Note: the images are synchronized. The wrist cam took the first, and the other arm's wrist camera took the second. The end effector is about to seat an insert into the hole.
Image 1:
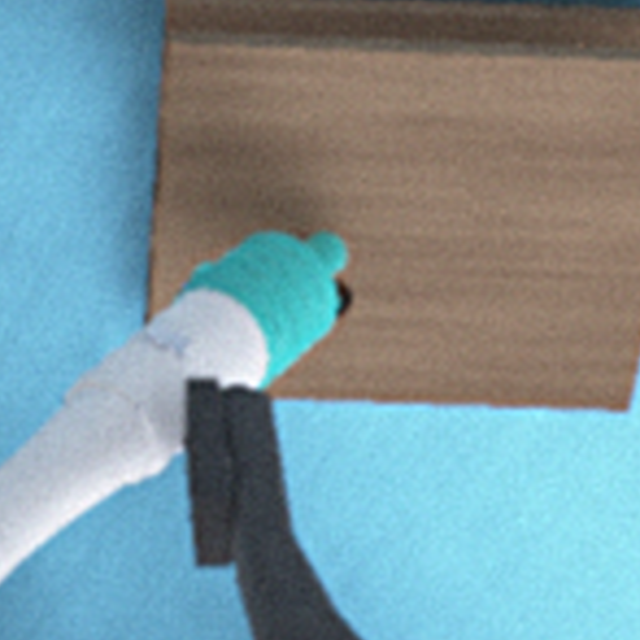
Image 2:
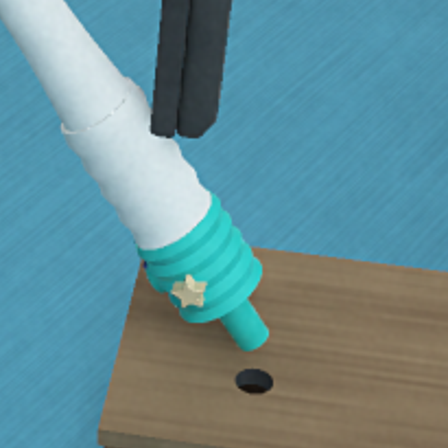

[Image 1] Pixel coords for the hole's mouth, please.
(328, 299)
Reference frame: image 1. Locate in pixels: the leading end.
(328, 250)
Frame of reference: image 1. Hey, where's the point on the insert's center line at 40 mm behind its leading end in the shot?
(39, 488)
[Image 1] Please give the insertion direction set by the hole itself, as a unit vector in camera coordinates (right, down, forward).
[0.02, -0.60, 0.80]
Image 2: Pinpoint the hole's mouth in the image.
(254, 381)
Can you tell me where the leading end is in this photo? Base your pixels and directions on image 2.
(254, 339)
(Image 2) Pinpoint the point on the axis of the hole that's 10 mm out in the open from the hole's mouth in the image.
(264, 306)
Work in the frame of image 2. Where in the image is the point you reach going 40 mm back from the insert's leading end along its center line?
(49, 36)
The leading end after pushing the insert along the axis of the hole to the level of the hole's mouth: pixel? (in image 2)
(253, 347)
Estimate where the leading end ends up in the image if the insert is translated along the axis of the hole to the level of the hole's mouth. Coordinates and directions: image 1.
(327, 244)
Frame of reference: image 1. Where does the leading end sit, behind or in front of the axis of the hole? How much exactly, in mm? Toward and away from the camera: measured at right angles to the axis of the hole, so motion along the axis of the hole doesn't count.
in front, 5.3 mm
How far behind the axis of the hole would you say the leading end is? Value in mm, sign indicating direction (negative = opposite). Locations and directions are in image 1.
-5.3
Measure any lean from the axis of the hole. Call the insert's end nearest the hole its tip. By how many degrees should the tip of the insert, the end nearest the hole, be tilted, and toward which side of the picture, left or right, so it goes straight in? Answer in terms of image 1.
33° to the left
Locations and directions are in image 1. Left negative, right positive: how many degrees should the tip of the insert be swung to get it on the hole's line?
-33°
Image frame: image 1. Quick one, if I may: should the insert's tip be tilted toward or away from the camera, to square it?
Toward
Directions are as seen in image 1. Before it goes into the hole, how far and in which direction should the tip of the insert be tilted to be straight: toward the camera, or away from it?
9° toward the camera
